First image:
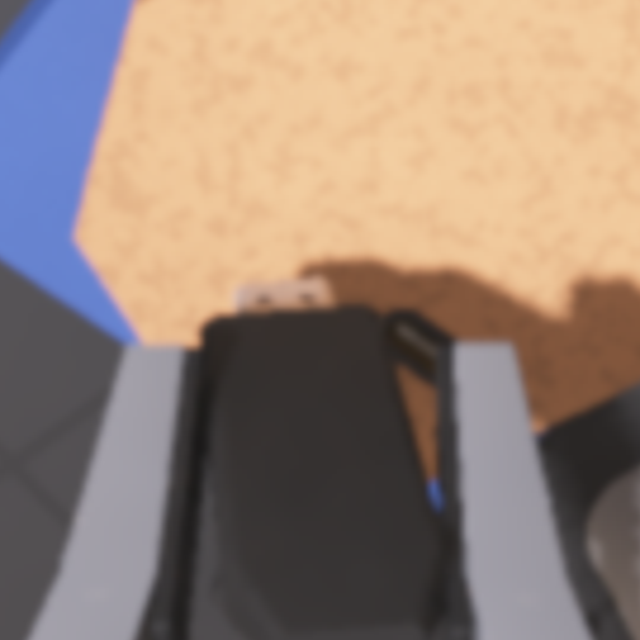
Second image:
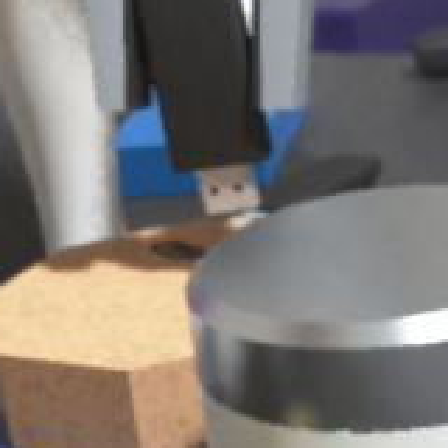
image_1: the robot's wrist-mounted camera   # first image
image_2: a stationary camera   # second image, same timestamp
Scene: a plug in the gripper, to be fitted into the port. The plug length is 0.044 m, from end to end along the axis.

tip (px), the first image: (282, 292)
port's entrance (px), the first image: (427, 351)
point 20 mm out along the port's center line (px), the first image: (450, 469)
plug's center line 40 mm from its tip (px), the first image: (341, 606)
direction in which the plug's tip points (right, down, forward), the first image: [-0.08, -0.39, 0.92]
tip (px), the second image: (232, 209)
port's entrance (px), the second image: (177, 250)
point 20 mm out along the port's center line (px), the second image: (158, 128)
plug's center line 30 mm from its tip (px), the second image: (190, 10)
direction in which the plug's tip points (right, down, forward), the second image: [0.21, 0.96, 0.16]
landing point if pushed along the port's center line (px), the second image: (242, 275)
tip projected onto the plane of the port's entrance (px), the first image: (280, 239)

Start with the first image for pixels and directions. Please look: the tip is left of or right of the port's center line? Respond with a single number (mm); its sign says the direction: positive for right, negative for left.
-12.1

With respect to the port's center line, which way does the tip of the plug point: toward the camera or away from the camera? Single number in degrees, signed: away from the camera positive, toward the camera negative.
-3.9

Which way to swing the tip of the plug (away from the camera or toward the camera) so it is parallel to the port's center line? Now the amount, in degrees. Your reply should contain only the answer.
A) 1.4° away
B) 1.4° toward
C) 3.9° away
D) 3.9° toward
C

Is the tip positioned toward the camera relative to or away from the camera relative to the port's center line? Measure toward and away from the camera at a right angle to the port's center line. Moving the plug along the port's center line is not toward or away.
toward

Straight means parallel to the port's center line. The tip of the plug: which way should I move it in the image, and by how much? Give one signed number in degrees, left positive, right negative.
-4.0°

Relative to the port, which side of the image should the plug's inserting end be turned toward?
Right

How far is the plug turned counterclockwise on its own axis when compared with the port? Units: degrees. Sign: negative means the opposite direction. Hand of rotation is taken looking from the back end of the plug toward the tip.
40.0

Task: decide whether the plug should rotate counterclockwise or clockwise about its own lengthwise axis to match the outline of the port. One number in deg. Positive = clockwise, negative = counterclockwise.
40.0
